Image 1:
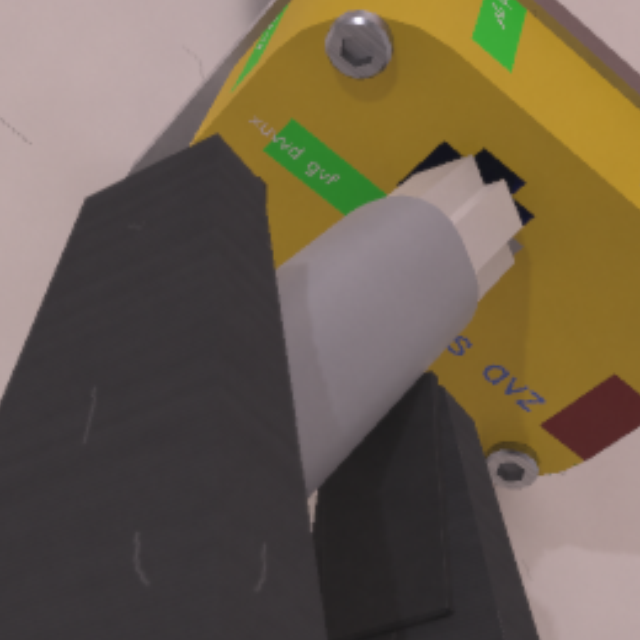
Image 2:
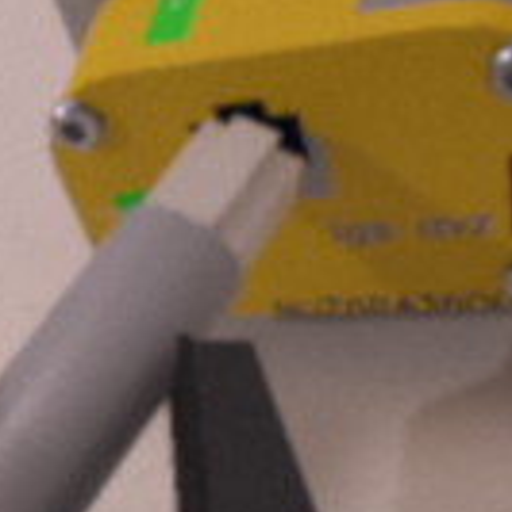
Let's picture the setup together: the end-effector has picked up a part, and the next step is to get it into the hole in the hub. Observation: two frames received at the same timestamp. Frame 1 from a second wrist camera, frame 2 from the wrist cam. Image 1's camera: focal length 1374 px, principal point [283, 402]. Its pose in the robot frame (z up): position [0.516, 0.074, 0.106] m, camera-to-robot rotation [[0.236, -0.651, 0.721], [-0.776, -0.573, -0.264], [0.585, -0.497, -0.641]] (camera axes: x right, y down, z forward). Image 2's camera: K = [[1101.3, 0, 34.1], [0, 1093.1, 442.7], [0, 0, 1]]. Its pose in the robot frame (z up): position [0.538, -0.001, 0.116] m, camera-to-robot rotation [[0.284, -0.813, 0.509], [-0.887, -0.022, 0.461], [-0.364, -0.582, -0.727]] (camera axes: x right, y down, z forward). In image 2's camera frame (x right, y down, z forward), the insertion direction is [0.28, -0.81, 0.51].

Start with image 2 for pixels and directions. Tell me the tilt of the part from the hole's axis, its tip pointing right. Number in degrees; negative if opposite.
17
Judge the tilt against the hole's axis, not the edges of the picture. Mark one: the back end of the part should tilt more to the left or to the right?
right
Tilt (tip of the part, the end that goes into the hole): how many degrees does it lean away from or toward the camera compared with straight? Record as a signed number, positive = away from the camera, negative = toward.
-7°
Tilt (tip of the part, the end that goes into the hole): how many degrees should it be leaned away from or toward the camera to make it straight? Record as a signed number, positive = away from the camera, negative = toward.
7°
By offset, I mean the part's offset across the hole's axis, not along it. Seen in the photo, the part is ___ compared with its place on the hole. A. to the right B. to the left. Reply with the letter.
A
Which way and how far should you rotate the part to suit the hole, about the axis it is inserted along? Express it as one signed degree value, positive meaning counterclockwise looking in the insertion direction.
+21°
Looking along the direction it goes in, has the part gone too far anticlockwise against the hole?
No
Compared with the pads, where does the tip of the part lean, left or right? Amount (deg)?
33° right
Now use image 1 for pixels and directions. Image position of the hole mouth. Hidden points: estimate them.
[465, 200]
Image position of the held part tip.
[465, 217]
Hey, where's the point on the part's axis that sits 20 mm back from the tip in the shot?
[385, 290]
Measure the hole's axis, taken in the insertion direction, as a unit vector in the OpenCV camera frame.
[0.24, -0.65, 0.72]
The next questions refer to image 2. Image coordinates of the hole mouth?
[249, 144]
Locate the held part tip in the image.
[252, 158]
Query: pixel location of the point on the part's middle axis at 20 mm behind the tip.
[158, 286]
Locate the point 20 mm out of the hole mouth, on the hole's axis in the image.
[213, 276]
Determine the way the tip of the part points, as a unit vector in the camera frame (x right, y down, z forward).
[0.55, -0.76, 0.35]
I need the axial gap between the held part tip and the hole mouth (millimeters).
2.1
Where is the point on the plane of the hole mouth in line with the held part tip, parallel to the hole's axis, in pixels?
[255, 146]
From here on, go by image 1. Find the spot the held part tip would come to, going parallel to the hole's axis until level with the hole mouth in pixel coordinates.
[468, 205]
